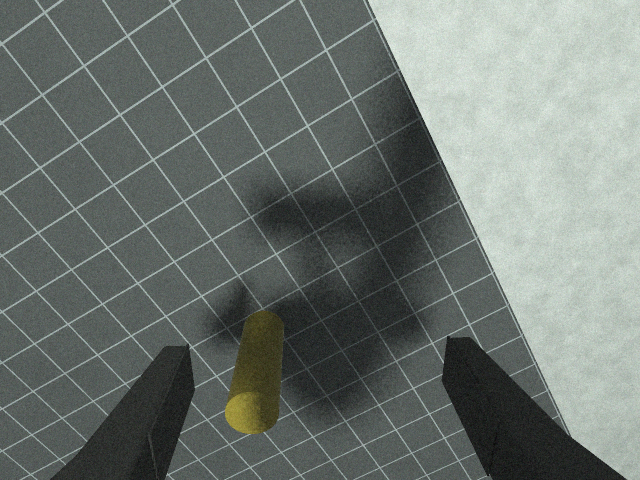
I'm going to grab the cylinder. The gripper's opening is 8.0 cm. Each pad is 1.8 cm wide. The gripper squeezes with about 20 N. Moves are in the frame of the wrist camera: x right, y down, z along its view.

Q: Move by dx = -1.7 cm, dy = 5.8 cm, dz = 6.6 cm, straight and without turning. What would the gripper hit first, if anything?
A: Nothing

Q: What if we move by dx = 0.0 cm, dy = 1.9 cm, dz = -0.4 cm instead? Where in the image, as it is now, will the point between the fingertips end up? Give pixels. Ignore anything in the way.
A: (319, 429)

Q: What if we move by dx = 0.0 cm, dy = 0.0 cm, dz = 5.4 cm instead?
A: (319, 326)

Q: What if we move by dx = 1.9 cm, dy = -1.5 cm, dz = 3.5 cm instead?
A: (366, 300)
